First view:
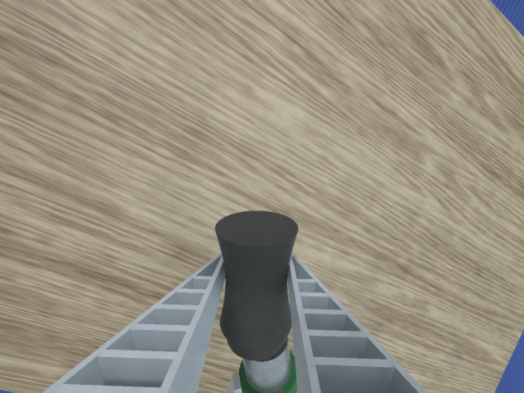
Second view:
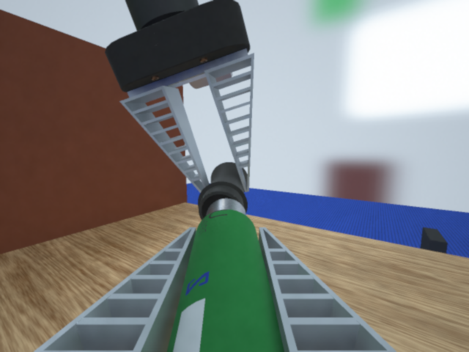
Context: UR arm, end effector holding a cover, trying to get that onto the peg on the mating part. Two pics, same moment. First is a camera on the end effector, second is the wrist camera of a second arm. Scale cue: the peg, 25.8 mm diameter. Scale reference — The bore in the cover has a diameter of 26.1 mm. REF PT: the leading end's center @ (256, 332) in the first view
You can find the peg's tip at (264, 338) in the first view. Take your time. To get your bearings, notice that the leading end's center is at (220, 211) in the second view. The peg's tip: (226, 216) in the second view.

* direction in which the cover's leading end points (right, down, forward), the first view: [-0.02, 0.95, 0.30]
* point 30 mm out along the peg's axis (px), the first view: (257, 291)
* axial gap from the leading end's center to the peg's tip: 5.8 mm

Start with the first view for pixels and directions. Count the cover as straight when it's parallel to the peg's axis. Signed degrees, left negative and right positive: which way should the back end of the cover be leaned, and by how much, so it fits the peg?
-7°

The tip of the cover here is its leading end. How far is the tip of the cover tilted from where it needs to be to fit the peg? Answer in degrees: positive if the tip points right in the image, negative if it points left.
-7°
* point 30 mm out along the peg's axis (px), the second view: (226, 198)
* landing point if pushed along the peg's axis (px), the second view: (220, 216)
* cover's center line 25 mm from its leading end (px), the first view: (256, 293)
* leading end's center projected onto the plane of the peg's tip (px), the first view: (257, 341)
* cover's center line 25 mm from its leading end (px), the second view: (225, 196)
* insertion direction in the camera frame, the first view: [0.10, 0.95, 0.31]

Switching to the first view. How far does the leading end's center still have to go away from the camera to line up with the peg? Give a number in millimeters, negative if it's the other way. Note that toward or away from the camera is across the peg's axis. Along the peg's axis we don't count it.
1.1

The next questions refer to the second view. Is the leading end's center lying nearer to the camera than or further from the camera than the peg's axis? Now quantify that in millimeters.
0.4 mm nearer
